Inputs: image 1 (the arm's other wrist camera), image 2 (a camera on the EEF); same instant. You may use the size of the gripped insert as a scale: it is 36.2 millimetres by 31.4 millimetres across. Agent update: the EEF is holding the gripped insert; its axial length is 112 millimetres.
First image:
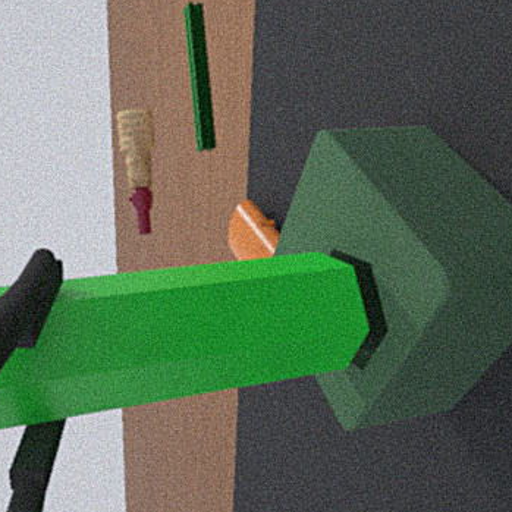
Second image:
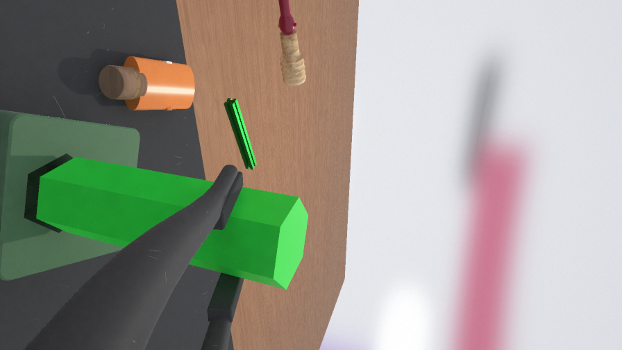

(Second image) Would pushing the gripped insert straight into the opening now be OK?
Yes. It's lined up and straight, so push it straight in.
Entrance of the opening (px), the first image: (347, 308)
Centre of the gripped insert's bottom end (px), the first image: (331, 308)
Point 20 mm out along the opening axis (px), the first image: (288, 316)
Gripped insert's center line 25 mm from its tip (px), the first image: (256, 319)
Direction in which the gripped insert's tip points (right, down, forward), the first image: [0.96, -0.10, 0.28]
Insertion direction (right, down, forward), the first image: [0.96, -0.10, 0.28]
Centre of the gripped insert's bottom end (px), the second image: (71, 195)
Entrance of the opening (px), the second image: (62, 193)
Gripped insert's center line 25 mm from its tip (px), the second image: (113, 204)
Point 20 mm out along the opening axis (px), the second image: (95, 200)
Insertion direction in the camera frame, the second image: [-0.95, -0.15, 0.29]
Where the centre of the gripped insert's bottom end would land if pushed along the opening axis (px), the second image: (63, 193)
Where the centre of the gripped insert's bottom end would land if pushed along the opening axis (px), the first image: (346, 306)
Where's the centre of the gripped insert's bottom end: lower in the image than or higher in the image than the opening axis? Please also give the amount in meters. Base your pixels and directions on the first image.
0.0005 m higher
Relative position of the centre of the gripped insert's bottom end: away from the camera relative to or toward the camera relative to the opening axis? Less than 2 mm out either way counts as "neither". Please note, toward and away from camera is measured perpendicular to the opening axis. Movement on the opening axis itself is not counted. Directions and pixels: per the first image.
neither
